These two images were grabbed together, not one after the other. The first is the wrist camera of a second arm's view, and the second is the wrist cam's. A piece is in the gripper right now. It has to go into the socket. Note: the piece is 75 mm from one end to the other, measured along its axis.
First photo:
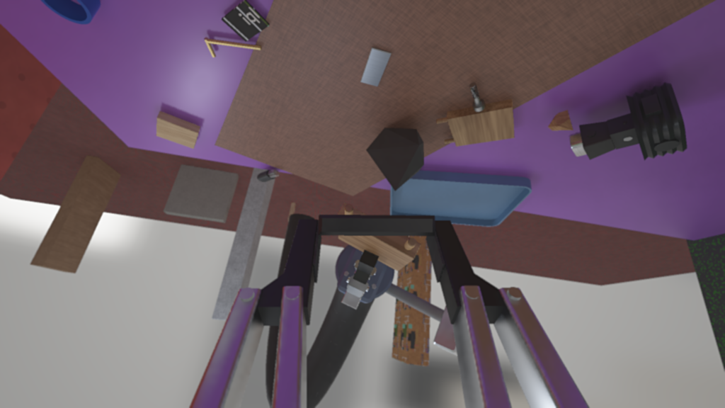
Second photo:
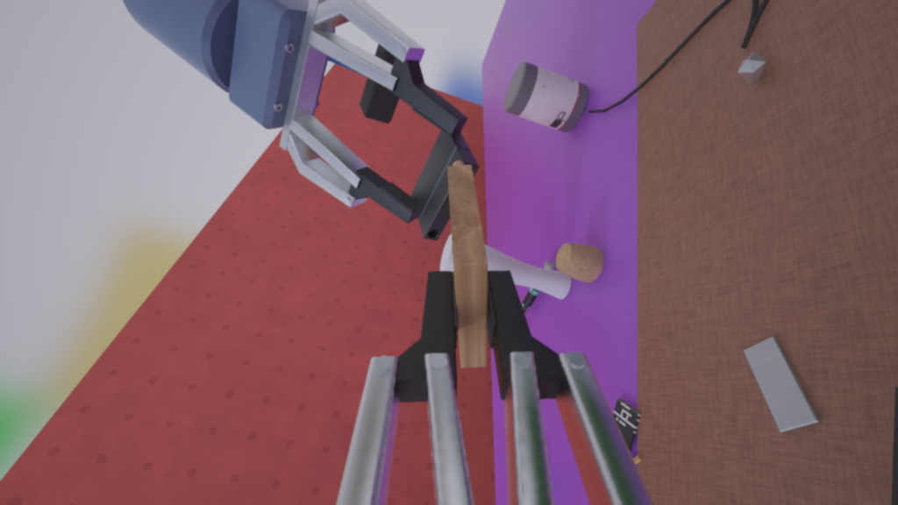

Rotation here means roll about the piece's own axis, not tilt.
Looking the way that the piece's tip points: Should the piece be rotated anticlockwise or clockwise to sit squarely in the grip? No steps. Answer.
clockwise
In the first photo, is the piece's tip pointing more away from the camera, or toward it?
toward
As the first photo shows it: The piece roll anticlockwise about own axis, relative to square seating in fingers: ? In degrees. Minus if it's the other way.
-4
